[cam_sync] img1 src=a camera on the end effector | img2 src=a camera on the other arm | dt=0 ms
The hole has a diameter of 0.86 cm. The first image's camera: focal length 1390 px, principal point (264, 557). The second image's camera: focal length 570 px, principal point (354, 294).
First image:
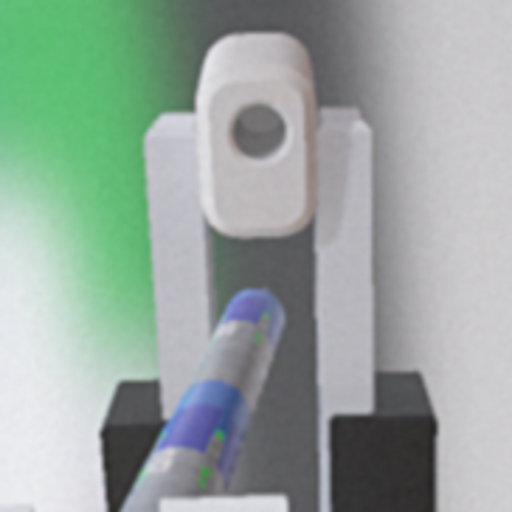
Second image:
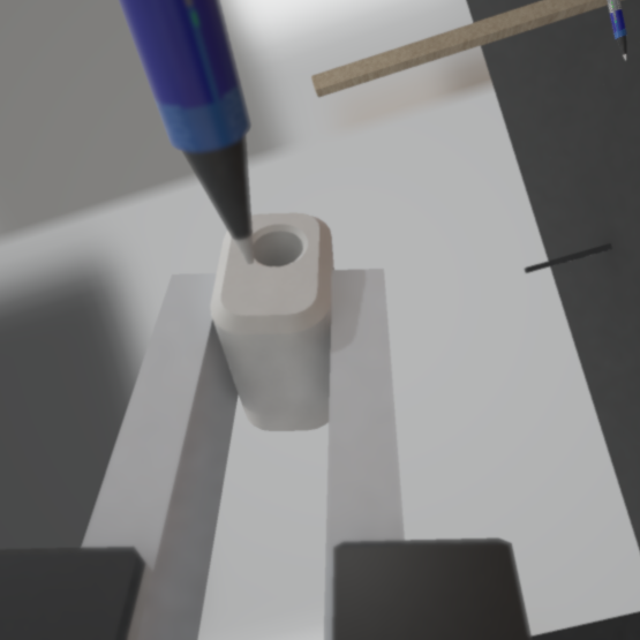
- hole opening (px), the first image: (259, 133)
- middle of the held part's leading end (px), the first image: (266, 291)
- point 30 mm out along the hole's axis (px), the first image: (257, 182)
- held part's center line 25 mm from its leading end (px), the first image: (249, 331)
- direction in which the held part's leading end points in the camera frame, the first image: [0.09, -0.39, 0.92]
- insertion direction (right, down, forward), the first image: [0.01, -0.49, 0.87]
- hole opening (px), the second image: (276, 244)
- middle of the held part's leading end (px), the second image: (250, 262)
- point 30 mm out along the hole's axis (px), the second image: (246, 72)
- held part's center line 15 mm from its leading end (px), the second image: (216, 149)
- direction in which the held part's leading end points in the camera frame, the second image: [0.11, 0.73, 0.68]
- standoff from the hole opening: 16.5 mm
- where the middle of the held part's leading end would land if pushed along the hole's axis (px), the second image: (269, 343)
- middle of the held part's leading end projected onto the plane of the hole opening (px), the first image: (266, 259)

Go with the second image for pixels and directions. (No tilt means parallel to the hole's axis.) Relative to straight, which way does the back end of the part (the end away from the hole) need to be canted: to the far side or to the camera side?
Camera side

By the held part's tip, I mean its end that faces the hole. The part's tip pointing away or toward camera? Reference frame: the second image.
toward

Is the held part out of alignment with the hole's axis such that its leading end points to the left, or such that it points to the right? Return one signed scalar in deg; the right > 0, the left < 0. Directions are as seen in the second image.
+3

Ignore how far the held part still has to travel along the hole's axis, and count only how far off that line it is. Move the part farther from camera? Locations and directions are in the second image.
Yes

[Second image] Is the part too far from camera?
No

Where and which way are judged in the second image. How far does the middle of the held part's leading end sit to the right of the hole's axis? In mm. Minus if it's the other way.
-4.0

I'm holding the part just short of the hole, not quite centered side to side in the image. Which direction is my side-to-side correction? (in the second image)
Rightward.
